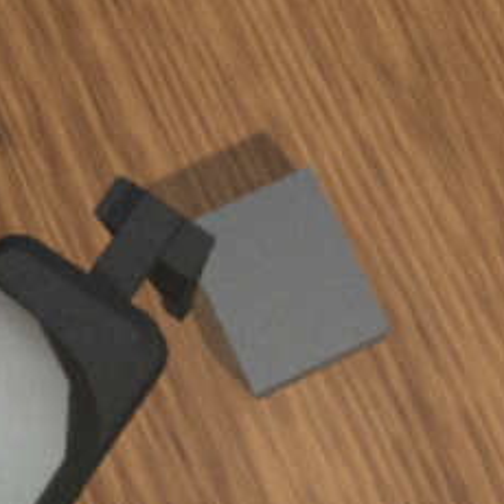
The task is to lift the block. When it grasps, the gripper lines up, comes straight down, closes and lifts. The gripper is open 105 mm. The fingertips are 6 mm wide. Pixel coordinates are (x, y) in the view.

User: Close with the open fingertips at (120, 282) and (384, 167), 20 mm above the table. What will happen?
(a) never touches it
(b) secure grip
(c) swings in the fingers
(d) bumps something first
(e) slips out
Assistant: b
